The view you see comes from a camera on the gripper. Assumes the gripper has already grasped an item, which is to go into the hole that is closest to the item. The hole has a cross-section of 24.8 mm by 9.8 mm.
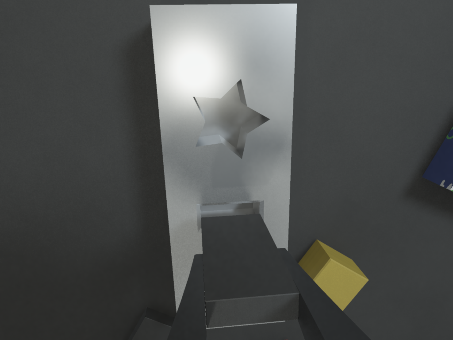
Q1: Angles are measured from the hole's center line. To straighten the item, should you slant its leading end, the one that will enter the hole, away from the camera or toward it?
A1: toward

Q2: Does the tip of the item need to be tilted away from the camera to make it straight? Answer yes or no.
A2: no

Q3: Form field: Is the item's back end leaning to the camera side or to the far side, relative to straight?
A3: The back end leans 2° to the camera side.

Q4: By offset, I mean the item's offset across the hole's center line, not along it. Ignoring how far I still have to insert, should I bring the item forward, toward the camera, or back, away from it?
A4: I should bring it back.

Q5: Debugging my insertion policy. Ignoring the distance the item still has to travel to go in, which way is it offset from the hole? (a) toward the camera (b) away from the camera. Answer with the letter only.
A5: a

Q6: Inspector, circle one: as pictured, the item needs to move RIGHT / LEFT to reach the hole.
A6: Right

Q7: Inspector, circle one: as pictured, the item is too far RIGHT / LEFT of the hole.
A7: Left
